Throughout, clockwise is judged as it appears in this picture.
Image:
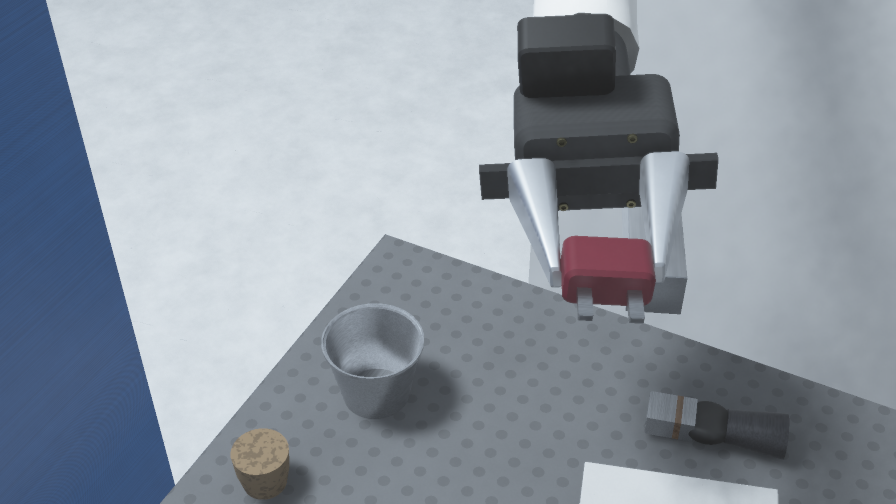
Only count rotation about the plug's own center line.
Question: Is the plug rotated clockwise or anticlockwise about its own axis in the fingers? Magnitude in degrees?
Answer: Clockwise, 7°
